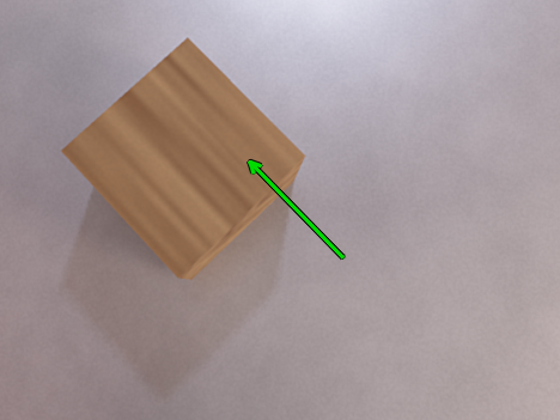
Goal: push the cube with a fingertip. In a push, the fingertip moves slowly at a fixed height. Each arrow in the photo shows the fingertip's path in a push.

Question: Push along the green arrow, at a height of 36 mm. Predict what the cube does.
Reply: It slides, and turns counterclockwise by about 20° (seen from above).
